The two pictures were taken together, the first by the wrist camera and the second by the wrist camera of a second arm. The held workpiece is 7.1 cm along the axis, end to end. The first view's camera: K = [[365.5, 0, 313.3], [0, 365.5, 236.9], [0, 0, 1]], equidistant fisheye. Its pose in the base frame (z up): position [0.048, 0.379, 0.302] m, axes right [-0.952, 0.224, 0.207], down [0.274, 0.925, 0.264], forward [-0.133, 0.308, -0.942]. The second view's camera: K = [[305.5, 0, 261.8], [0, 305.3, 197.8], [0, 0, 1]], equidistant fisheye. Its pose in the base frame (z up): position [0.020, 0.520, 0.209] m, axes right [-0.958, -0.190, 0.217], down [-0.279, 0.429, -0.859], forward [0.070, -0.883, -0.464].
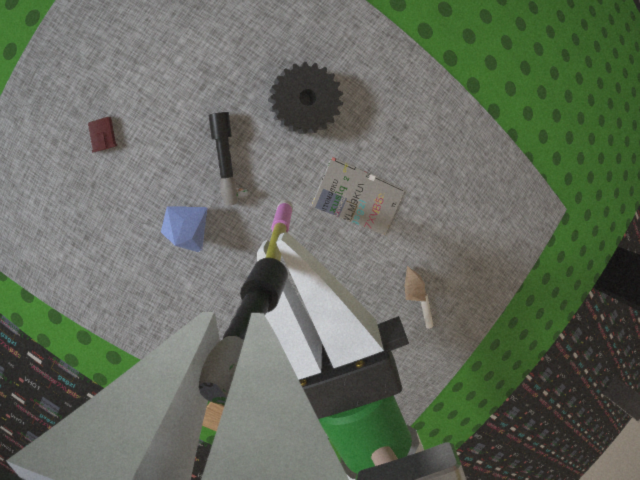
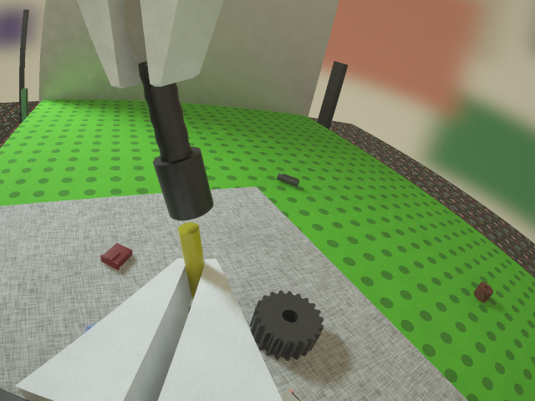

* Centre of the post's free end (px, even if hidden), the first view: (270, 270)
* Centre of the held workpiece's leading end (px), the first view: (270, 273)
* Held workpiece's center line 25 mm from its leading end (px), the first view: (255, 305)
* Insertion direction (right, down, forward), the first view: [-0.01, -0.36, 0.93]
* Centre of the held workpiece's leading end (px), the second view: (191, 208)
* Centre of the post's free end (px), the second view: (188, 228)
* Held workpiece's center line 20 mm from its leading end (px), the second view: (176, 153)
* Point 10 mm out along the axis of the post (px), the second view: (184, 203)
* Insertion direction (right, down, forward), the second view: [0.01, 0.88, 0.48]
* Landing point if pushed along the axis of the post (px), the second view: (193, 226)
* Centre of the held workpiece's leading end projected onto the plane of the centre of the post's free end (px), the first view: (272, 266)

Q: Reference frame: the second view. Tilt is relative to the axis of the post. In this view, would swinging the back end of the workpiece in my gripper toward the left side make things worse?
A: Yes

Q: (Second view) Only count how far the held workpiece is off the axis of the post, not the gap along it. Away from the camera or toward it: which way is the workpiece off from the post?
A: away

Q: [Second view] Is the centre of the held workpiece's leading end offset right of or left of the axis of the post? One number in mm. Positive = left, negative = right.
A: -2.0

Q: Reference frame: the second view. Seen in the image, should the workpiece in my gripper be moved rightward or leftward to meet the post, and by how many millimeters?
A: Leftward, 2.0 mm

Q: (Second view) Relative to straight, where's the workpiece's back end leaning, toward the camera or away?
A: It's leaning away from the camera.

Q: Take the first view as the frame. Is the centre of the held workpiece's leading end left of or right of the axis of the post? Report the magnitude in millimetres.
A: 0.4 mm right

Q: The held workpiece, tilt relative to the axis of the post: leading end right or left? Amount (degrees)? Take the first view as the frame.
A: 7 deg right
